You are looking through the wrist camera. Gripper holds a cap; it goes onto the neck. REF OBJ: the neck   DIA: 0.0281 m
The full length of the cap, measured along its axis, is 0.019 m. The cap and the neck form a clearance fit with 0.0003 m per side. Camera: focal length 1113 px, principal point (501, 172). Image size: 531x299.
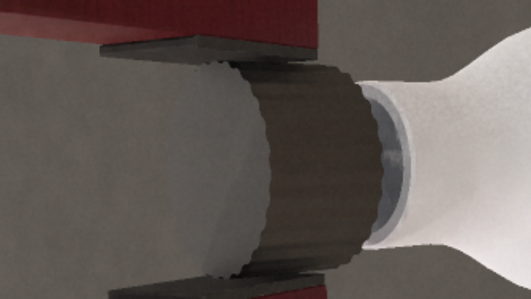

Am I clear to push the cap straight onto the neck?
Yes. It's lined up and straight, so guide it straight on.
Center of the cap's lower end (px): (323, 167)
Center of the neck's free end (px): (361, 165)
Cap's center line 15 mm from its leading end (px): (240, 169)
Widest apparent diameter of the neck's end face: 161 px
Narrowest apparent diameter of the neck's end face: 92 px
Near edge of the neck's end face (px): (410, 163)
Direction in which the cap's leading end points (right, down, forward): [0.74, -0.03, 0.67]
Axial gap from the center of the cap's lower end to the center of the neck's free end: 7.5 mm
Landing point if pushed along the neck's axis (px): (362, 166)
